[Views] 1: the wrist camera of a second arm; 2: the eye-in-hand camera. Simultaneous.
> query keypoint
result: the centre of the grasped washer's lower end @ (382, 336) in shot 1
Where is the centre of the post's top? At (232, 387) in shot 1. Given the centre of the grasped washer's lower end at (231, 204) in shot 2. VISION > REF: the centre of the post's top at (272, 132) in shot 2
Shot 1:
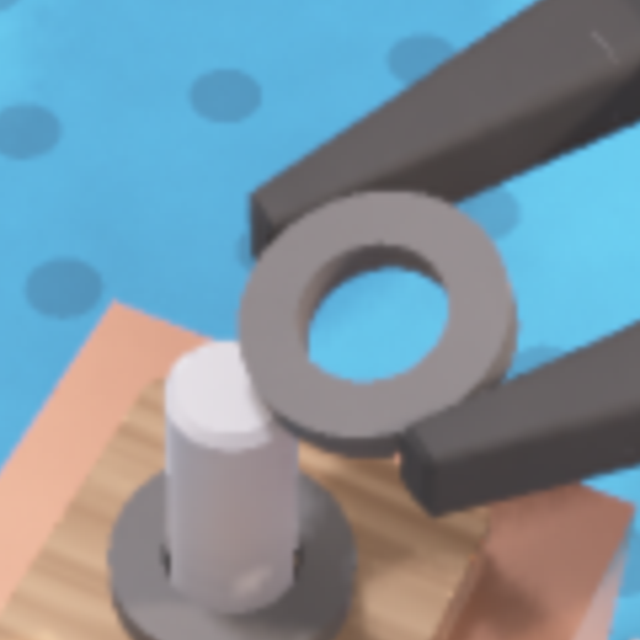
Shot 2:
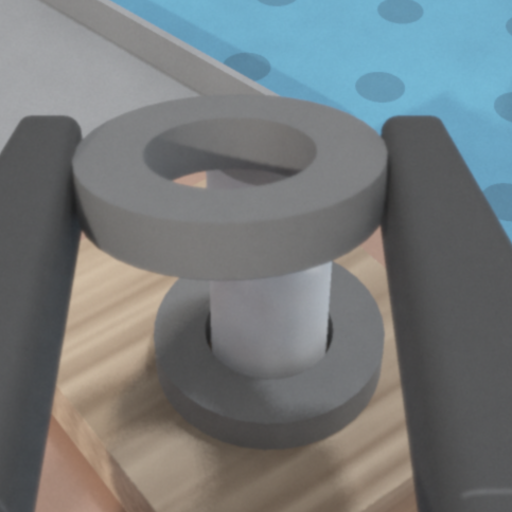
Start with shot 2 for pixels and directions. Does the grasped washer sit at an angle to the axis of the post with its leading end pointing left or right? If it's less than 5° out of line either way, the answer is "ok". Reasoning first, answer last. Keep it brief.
Leading end at (231, 204)
10 mm back along its center line: (229, 125)
If it were straight, that would be at (230, 139)
The difference has a component of 1.9 px left
At about 8.99 px/mm, that's 1.9 / 8.99 = 0.2 mm
Its tail end leans asin(0.2 / 10) = 1° that way, so its leading end points right
So: ok

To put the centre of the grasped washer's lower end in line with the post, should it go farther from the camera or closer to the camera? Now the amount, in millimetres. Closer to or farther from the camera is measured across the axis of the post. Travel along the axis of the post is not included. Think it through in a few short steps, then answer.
Shot 2: leading end at (231, 204), post at (272, 132)
Shot 1: leading end at (382, 336), post at (232, 387)
Let g be the gap along the axis, d the offset away from shot 2's camera, and s the offset to the right in shot 2
s ≈ -5.0 mm
In shot 2 it looks -8.5 mm out along the axis: 0.76 g + 0.65 d + 0.01 s = -8.5
In shot 1 it looks 19.5 mm across the axis (right is positive): -0.89 d - 0.45 s = 19.5
Solving: g = 5.5 mm, d = -19.4 mm
So: 19.4 mm farther

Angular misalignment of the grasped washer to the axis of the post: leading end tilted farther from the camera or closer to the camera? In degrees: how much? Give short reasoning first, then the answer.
If it were straight, the grasped washer would be seen about 46° from end-on
It's seen about 63° from end-on
Its tail end leans 63 - 46 = 17° farther from the camera, so its leading end points closer to the camera
So: 17° closer

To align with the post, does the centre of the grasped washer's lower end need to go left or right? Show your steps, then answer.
Leading end at (231, 204), post at (272, 132)
Gap along the axis ≈ 5.3 mm
Pushed straight on, it lands at (232, 236)
Its miss has a component of 40.0 px left
Scale that way ≈ 8.0 px/mm
Offset = 40.0 / 8.0 = 5.0 mm
So: right
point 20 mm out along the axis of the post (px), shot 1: (232, 291)
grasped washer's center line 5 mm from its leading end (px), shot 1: (374, 318)
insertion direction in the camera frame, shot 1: [0.02, 0.60, 0.80]
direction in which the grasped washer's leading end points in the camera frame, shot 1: [0.28, 0.45, 0.85]
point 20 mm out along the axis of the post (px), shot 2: (274, 4)
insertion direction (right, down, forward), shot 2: [0.00, 0.73, 0.68]
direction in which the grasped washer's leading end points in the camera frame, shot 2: [0.02, 0.90, 0.43]
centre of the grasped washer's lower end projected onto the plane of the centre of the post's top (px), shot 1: (380, 361)
